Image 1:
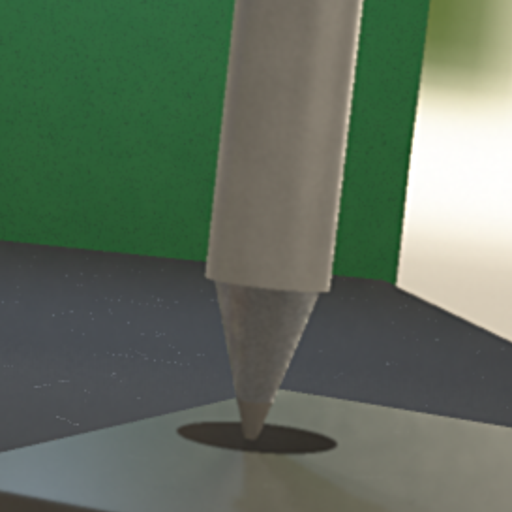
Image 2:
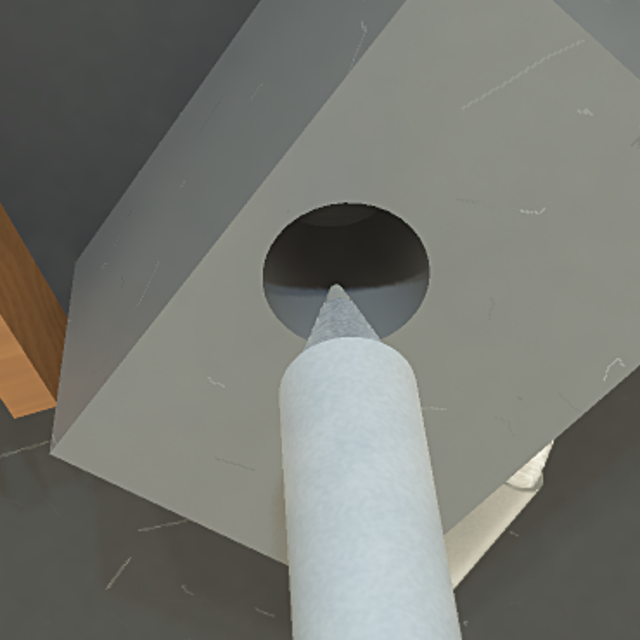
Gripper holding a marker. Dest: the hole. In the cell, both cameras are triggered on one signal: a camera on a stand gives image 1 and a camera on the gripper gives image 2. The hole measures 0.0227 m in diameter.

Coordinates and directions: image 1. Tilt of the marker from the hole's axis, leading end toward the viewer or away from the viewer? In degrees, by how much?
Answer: 0°
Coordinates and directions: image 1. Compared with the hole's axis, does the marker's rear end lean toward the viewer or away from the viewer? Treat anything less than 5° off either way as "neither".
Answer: neither
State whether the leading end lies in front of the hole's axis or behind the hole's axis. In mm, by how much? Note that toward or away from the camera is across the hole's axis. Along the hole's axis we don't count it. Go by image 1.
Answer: In front, 1.9 mm
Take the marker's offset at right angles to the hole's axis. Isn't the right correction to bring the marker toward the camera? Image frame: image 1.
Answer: No
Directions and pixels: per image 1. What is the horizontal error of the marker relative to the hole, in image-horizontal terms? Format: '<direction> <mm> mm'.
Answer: left 1.0 mm
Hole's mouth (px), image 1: [258, 437]
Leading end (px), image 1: [250, 437]
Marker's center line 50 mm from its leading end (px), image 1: [290, 83]
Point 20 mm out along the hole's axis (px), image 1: [273, 298]
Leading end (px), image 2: [336, 290]
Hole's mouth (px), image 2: [346, 278]
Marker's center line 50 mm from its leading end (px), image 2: [367, 558]
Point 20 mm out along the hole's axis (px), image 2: [358, 371]
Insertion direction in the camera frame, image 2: [-0.09, -0.75, 0.65]
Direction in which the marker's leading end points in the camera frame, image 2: [-0.09, -0.75, 0.65]
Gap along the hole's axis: 0.2 mm
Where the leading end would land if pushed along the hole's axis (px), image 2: [336, 289]
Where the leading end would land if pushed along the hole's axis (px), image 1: [250, 439]
